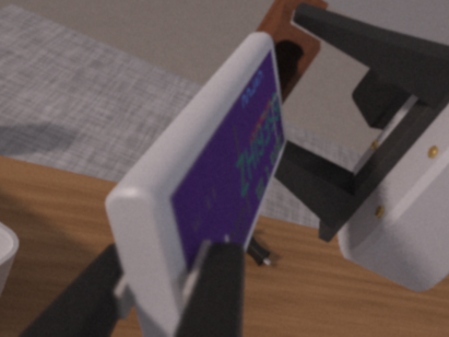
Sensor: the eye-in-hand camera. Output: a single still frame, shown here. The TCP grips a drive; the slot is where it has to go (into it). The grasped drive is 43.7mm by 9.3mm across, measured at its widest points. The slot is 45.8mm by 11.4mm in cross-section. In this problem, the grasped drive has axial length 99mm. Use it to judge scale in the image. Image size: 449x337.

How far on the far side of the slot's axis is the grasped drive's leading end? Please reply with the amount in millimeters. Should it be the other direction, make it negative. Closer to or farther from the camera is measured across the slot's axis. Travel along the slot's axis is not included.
-3
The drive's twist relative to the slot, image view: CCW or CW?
CCW
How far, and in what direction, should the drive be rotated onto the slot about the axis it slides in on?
39 degrees clockwise
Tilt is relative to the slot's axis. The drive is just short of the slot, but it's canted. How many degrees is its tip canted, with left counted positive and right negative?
-7°
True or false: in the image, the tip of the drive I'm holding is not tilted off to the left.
True
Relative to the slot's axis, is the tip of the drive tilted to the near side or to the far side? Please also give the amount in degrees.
Far side, 7 degrees
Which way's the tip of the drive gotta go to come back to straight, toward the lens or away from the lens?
Toward
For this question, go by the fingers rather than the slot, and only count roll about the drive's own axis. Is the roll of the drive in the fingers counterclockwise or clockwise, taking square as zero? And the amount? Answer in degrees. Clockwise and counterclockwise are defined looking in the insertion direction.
Counterclockwise, 6 degrees
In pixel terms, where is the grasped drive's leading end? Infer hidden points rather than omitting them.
x=267, y=91
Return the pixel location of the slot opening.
x=263, y=92
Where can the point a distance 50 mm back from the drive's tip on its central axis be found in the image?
x=228, y=161
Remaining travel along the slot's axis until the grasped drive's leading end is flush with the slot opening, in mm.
4 mm
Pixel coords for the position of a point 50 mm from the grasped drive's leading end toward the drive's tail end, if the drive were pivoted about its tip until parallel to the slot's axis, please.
x=246, y=183
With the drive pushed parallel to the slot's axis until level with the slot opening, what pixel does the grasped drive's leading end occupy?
x=269, y=85
